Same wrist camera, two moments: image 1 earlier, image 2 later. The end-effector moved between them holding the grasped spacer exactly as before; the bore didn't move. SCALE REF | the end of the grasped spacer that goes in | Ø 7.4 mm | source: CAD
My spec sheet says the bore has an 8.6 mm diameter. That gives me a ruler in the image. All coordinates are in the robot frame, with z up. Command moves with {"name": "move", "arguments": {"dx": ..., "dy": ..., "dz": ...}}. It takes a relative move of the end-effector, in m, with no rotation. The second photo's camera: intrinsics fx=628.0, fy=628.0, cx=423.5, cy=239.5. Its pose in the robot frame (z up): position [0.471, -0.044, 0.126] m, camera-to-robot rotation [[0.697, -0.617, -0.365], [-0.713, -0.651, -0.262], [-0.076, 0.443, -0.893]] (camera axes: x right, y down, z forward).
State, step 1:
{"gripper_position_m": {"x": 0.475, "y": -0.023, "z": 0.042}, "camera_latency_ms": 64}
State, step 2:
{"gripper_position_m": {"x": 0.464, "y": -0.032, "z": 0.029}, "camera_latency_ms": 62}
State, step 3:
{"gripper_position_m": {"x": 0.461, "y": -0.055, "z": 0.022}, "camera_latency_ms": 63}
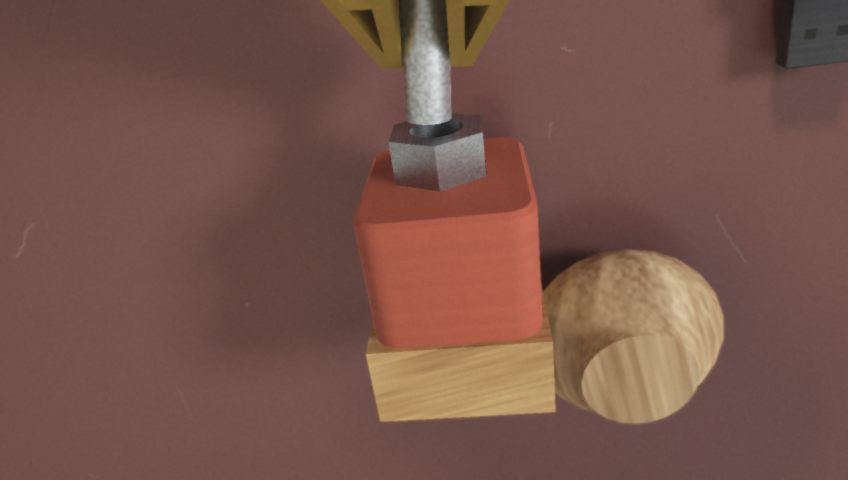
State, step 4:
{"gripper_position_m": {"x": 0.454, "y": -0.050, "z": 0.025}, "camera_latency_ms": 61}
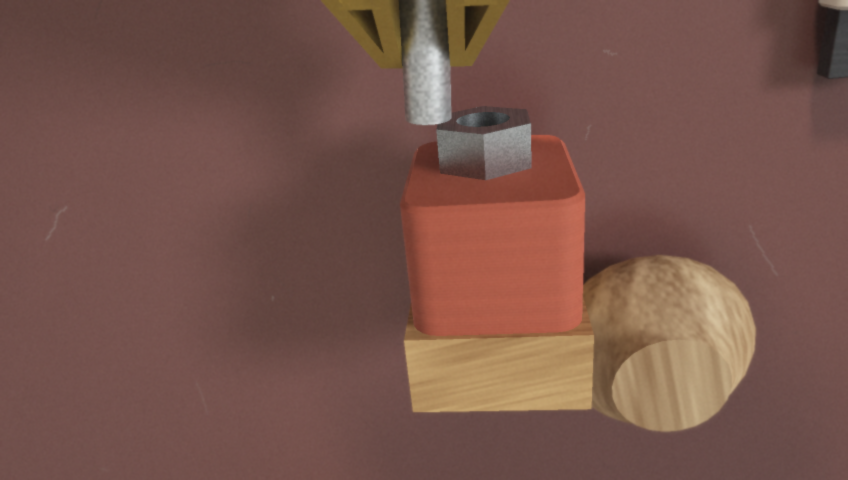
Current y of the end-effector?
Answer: -0.050 m
